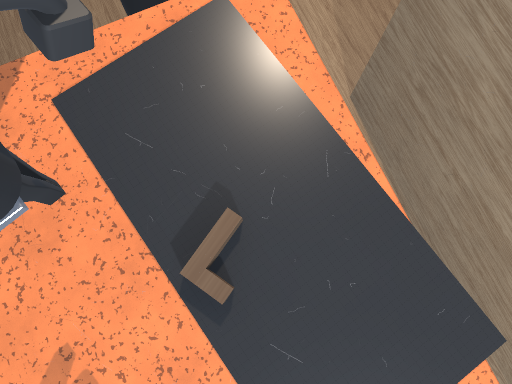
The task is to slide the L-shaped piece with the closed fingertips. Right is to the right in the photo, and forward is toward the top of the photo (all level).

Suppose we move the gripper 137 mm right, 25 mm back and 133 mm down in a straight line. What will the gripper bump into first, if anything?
The L-shaped piece
